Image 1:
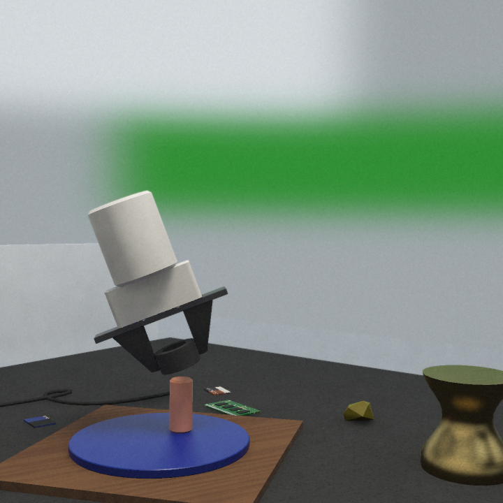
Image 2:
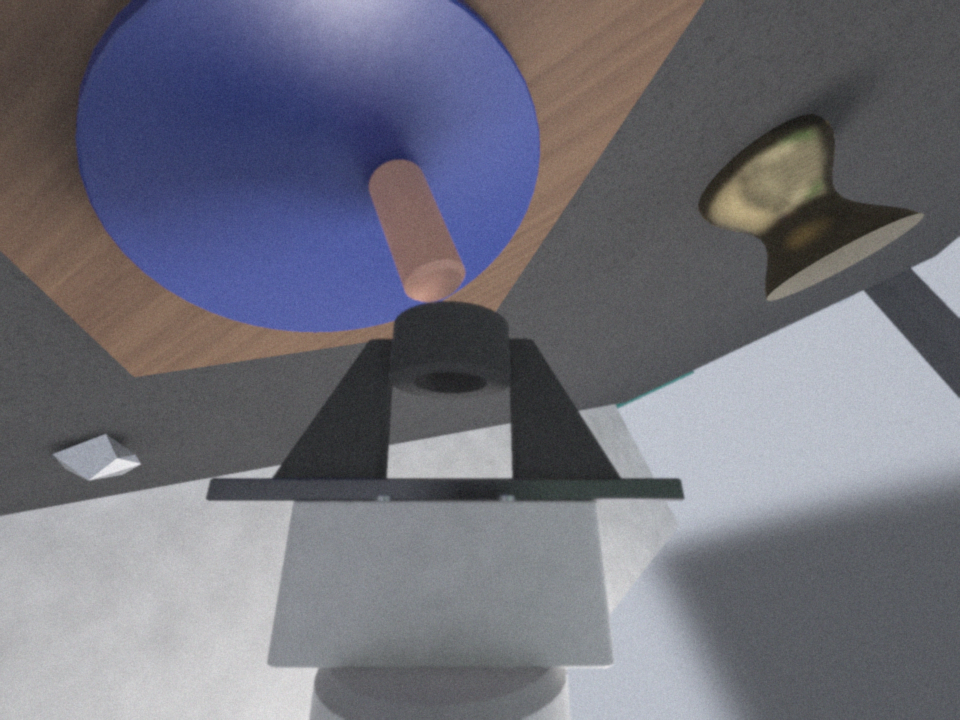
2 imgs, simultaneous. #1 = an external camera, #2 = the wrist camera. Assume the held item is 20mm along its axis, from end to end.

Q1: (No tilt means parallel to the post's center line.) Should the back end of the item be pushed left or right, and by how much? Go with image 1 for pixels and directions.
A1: Right, 21°
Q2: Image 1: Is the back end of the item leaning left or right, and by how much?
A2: Left, 21°
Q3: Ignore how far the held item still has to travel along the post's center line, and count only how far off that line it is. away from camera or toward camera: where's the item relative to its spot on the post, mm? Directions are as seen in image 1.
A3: toward camera, 7.3 mm
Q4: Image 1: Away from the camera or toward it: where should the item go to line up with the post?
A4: Away from it
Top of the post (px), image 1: x=181, y=378
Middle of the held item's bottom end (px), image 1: x=181, y=365
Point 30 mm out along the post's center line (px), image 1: x=181, y=348
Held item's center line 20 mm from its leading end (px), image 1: x=174, y=346
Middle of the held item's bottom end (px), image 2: x=451, y=329
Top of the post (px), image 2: x=437, y=286
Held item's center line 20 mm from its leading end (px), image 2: x=450, y=383
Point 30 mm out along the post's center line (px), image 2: x=466, y=360
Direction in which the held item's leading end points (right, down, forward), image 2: [0.00, -0.94, 0.35]
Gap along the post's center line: 14.1 mm
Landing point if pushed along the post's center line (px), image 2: x=439, y=297
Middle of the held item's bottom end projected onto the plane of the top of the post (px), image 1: x=181, y=380
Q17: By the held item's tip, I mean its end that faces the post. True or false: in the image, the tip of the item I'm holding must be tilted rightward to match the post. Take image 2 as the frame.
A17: False
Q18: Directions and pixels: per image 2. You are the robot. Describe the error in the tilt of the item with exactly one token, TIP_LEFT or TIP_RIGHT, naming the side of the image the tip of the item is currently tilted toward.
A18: TIP_RIGHT
